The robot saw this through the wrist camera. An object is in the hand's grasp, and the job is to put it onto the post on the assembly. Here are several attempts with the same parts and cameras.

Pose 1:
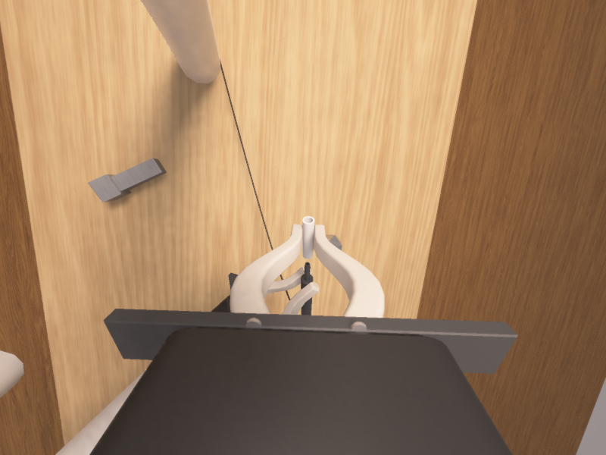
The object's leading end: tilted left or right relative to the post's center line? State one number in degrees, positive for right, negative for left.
0
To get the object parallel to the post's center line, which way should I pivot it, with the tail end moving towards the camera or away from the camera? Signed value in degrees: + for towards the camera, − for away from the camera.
0
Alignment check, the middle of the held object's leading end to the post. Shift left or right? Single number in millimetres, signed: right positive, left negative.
0.0
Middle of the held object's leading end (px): [307, 255]
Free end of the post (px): [307, 264]
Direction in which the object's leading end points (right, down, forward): [0.00, 0.72, 0.69]

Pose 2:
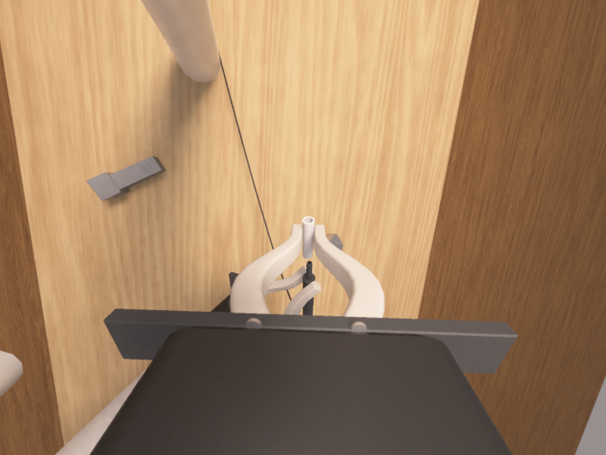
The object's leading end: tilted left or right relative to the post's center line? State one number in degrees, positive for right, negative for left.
0
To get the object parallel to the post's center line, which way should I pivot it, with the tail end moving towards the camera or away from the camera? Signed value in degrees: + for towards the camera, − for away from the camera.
0
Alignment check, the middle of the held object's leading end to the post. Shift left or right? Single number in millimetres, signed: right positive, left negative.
+1.6
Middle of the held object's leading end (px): [307, 255]
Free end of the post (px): [309, 262]
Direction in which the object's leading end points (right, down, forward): [0.00, 0.72, 0.70]

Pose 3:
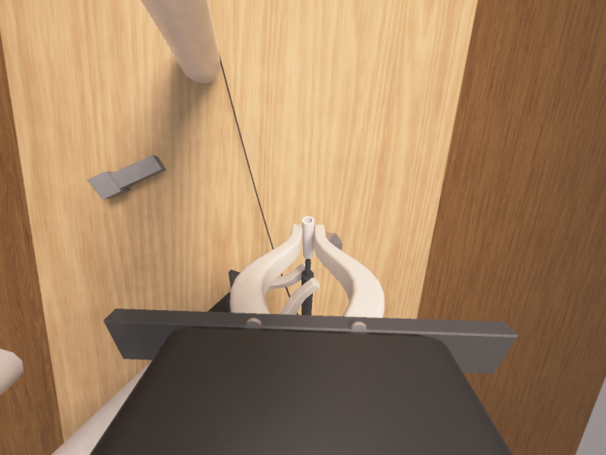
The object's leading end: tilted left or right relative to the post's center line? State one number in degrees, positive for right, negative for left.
+1
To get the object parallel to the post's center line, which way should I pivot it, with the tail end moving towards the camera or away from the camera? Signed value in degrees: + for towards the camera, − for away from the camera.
0
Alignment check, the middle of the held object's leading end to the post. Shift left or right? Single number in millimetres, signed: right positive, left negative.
+0.1
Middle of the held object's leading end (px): [308, 255]
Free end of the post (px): [308, 259]
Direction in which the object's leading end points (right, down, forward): [0.01, 0.72, 0.70]

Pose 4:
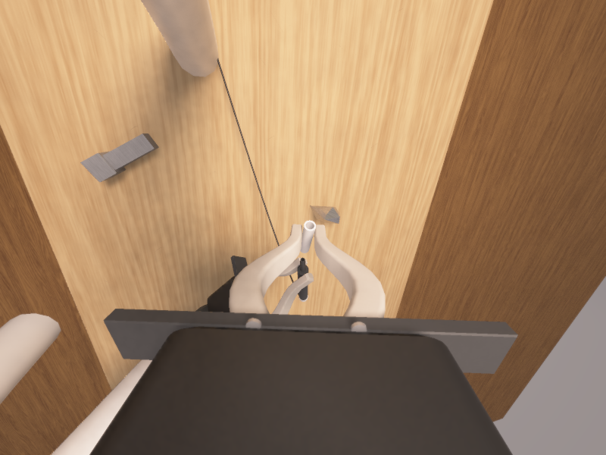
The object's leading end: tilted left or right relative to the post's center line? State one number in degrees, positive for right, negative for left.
-6
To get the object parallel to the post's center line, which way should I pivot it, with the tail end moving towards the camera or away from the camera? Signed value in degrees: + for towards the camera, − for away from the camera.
-4
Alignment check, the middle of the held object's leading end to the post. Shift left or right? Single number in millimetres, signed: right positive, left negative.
-1.4
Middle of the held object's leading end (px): [304, 248]
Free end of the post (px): [302, 259]
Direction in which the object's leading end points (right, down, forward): [-0.10, 0.50, 0.86]

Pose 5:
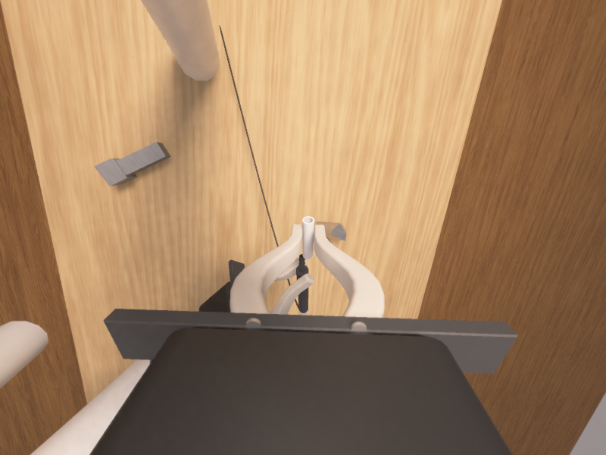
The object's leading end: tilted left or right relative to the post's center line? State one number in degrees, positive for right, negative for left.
-1
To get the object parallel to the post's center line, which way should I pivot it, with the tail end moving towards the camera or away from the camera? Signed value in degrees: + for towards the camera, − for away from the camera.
+4
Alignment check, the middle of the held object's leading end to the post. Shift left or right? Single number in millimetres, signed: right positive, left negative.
-4.6
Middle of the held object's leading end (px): [307, 255]
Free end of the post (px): [301, 256]
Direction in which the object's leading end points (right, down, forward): [0.00, 0.72, 0.69]
